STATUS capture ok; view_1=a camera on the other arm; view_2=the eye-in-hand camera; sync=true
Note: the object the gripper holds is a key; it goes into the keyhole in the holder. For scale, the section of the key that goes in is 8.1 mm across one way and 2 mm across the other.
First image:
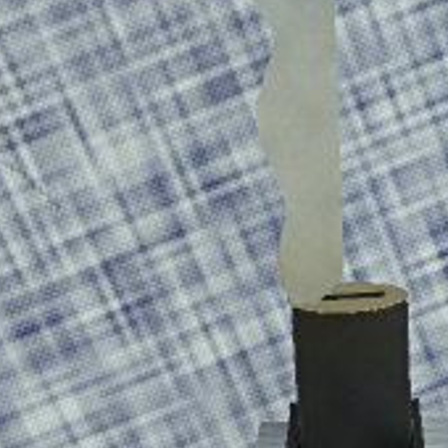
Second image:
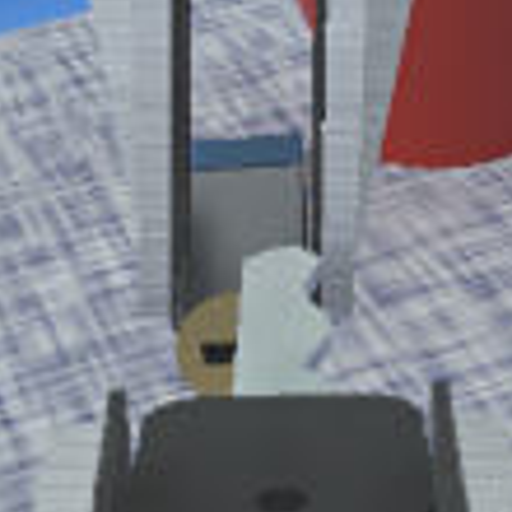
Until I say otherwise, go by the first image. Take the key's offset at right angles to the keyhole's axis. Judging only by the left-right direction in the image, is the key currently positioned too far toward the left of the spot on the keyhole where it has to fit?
Yes
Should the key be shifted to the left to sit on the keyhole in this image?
No
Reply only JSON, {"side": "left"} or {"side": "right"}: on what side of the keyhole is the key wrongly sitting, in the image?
{"side": "left"}
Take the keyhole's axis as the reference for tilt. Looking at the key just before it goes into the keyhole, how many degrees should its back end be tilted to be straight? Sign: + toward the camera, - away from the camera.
-7.2°
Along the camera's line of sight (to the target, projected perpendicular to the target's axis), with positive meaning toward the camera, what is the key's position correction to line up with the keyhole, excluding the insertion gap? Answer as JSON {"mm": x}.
{"mm": -12}
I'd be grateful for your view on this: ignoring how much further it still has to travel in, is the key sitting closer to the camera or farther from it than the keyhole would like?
closer
